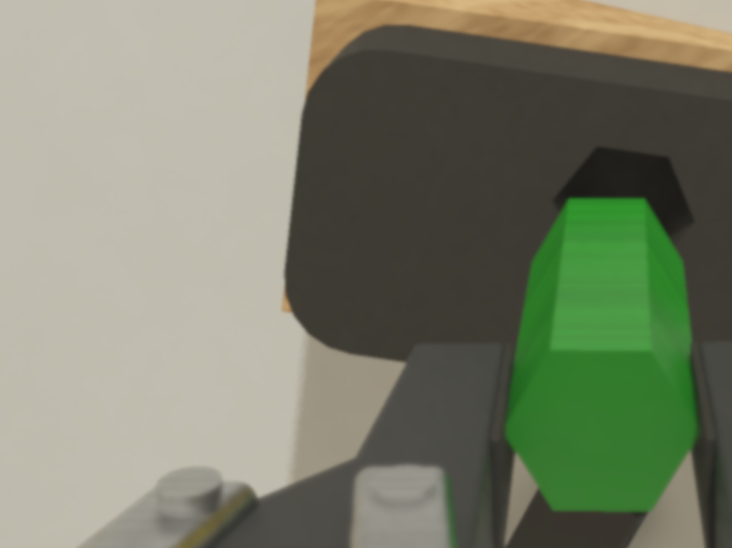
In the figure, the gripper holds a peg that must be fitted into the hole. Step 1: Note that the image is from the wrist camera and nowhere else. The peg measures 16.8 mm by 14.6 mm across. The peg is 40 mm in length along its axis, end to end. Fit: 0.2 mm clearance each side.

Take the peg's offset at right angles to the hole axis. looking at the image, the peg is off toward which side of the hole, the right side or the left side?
the left side

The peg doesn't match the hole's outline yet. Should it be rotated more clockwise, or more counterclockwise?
It should be rotated more clockwise.

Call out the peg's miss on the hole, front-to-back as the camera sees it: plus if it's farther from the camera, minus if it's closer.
+1.7 mm

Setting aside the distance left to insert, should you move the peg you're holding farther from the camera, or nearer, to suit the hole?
Nearer
